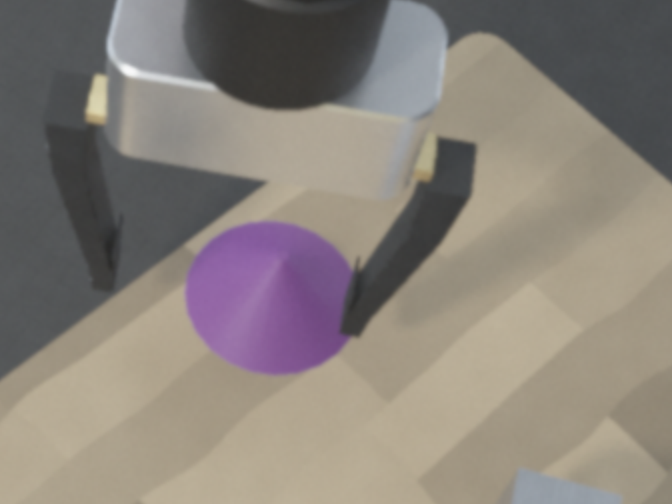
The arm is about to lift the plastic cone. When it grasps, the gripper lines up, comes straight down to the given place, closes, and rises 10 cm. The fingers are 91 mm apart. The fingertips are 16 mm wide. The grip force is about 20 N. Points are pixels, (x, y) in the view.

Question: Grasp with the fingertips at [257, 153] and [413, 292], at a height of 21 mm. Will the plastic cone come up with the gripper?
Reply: No
